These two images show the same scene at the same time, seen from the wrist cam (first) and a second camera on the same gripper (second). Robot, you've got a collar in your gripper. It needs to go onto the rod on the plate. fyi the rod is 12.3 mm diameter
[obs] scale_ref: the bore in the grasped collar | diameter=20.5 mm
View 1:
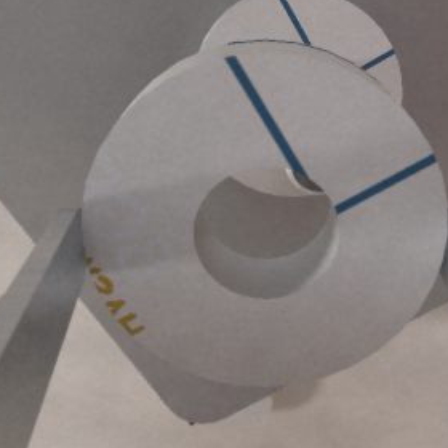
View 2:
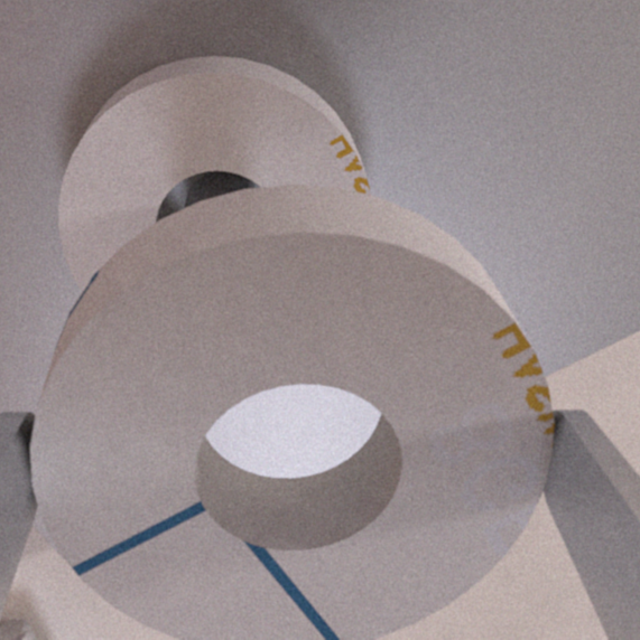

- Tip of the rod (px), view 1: (320, 164)
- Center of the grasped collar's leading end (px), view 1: (266, 201)
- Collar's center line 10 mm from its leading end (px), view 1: (266, 228)
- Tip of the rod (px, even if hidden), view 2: (205, 375)
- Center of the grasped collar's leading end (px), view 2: (291, 404)
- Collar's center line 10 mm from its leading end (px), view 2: (298, 459)
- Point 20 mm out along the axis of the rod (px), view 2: (196, 479)
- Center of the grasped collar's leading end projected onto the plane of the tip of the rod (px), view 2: (288, 357)
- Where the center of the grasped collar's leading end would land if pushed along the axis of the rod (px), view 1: (263, 177)
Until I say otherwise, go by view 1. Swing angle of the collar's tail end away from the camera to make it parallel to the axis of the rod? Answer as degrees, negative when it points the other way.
1
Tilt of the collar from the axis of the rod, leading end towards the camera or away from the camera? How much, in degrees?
1 degree away
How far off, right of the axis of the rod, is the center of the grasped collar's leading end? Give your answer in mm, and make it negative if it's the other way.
-10.1
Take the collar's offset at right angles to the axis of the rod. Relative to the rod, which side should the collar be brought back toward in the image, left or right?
Right
